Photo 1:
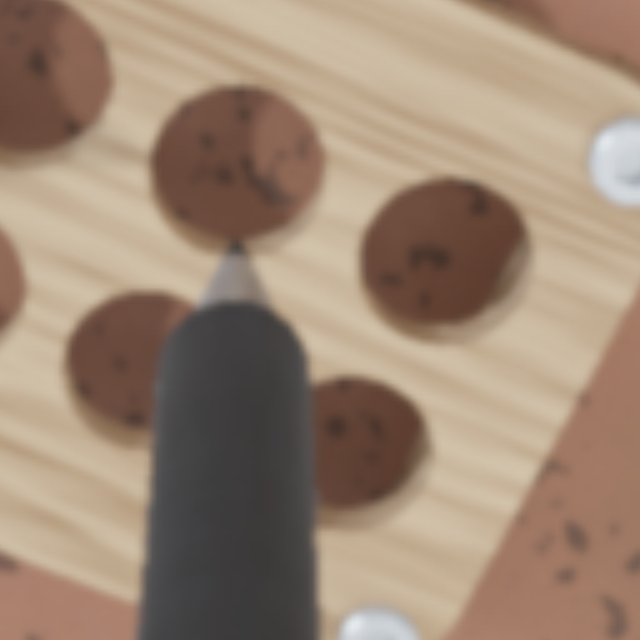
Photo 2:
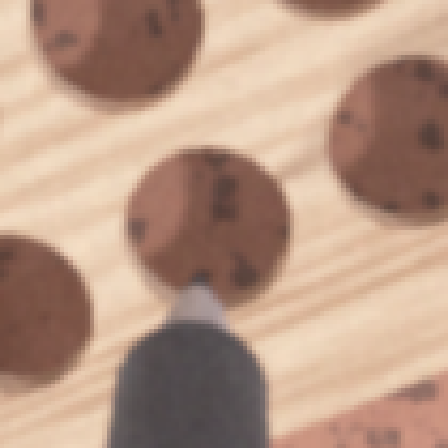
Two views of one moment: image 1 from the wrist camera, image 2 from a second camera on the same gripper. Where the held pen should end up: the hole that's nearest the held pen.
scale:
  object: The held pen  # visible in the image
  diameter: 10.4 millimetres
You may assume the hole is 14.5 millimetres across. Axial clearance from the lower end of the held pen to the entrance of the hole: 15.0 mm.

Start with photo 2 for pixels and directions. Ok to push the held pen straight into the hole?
Yes. It's lined up and straight, so slide it straight in.
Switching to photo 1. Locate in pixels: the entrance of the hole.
(237, 173)
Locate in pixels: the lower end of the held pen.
(236, 246)
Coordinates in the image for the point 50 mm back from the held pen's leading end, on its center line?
(231, 534)
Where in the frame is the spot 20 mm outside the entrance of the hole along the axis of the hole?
(236, 260)
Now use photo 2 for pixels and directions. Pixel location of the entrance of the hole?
(208, 231)
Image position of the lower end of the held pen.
(198, 281)
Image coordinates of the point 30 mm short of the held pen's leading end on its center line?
(189, 422)
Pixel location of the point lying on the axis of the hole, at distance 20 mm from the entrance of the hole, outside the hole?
(204, 307)
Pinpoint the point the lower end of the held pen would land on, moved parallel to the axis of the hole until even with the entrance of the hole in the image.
(201, 226)
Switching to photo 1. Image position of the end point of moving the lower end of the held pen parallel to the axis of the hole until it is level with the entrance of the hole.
(237, 182)
